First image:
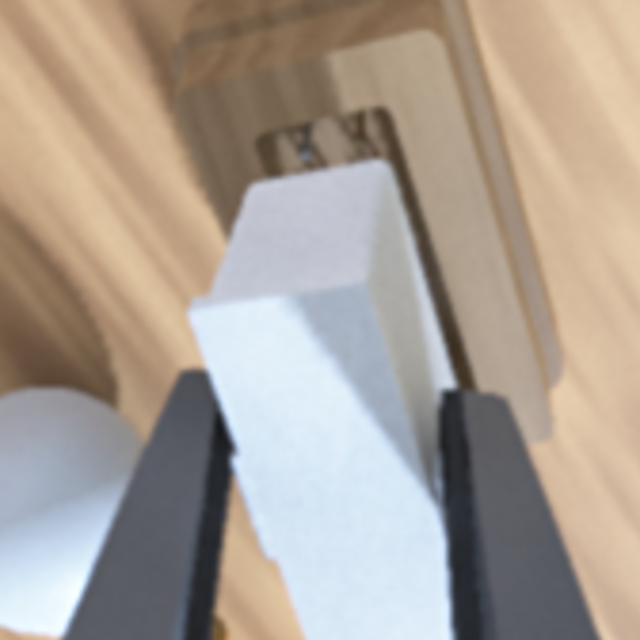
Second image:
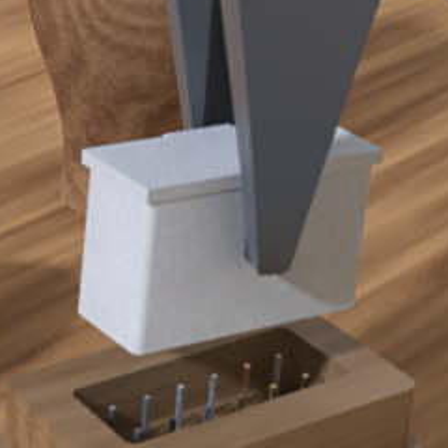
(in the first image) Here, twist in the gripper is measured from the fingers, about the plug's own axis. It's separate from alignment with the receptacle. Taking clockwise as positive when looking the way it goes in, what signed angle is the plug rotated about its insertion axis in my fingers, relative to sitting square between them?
-19°
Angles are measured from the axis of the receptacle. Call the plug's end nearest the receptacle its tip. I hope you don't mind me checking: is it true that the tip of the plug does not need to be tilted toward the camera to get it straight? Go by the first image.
No
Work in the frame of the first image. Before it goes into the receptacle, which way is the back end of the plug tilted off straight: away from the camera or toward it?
The back end is tilted 3° toward the camera.
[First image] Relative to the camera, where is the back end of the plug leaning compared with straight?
Toward the camera
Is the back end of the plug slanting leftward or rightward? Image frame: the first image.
It slants leftward.
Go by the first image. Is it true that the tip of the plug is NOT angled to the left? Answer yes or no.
yes
